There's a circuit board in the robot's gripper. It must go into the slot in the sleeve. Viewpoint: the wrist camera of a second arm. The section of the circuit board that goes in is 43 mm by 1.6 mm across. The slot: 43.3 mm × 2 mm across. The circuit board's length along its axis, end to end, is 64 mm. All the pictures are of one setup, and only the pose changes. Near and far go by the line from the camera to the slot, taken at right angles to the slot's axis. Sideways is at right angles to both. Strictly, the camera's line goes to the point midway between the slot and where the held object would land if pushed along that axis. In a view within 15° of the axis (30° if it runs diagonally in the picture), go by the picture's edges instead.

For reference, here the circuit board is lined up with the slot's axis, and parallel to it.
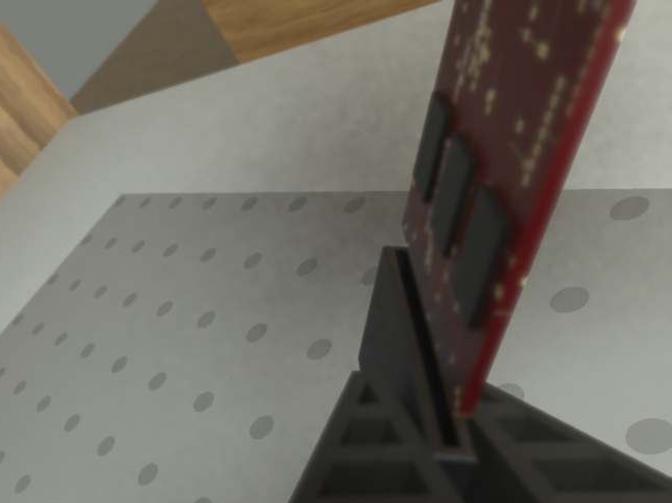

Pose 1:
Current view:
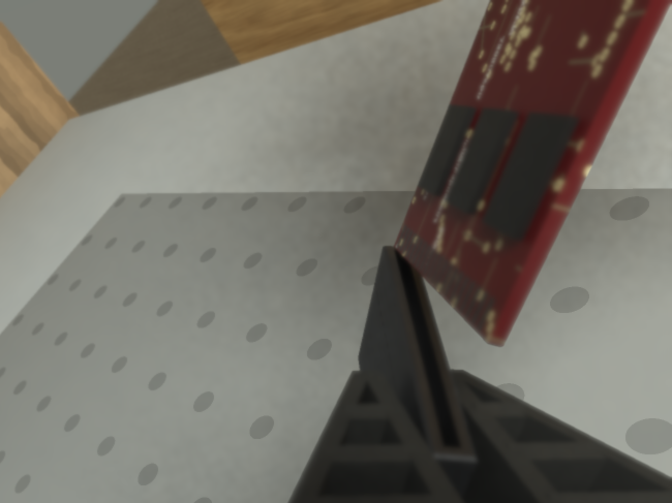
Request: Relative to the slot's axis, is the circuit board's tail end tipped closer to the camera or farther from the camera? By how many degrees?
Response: 20° farther

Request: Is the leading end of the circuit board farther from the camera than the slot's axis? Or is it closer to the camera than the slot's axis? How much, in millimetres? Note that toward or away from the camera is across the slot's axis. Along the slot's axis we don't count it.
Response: 0 mm
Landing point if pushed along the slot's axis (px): x=422, y=330

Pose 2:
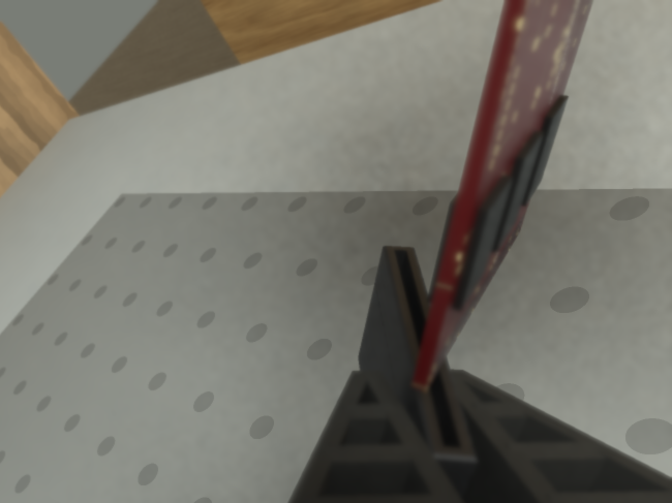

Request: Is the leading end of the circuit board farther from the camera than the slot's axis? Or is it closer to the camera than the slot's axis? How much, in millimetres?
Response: 4 mm farther
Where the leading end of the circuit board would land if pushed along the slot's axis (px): x=464, y=323

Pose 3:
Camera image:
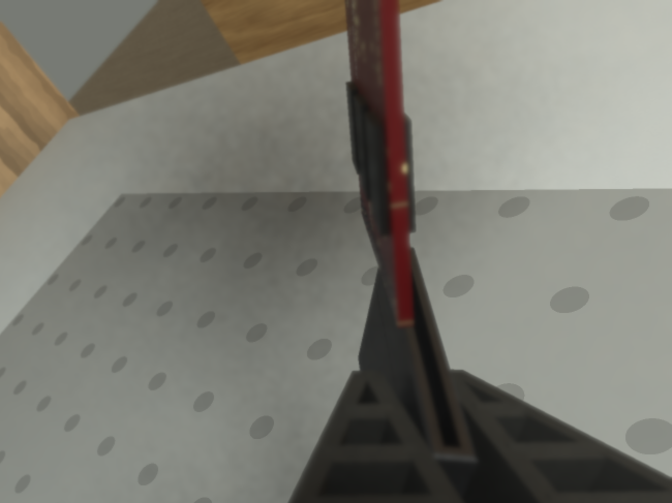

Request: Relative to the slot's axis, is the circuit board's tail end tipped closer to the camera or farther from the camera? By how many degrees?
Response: 7° farther

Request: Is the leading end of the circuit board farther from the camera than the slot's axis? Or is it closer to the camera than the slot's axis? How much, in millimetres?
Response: 6 mm farther
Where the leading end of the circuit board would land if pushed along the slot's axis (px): x=373, y=297

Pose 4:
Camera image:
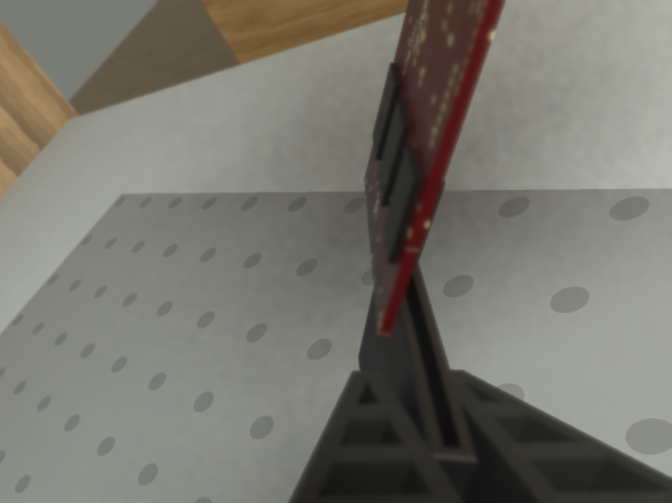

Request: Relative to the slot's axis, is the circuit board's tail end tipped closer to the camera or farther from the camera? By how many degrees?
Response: 3° closer

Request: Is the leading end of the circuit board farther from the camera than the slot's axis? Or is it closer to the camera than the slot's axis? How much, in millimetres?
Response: 17 mm farther
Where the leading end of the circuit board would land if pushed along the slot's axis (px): x=372, y=256

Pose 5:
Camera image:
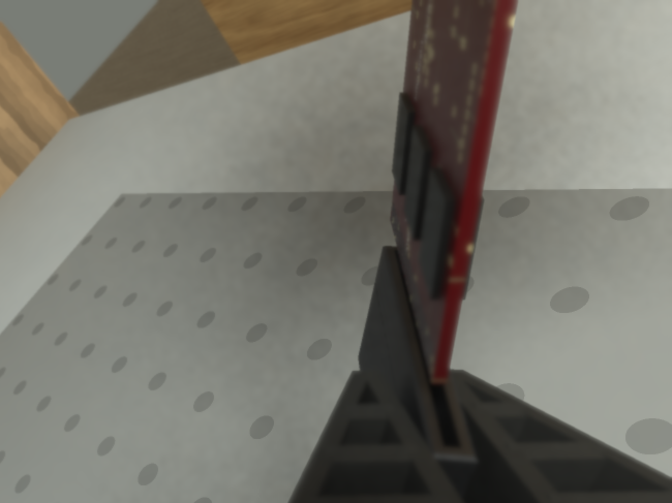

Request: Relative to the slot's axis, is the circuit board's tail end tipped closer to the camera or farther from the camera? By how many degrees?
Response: 0°

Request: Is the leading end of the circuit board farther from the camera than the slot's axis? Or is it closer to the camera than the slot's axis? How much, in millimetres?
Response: 6 mm farther
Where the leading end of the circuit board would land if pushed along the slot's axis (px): x=409, y=303
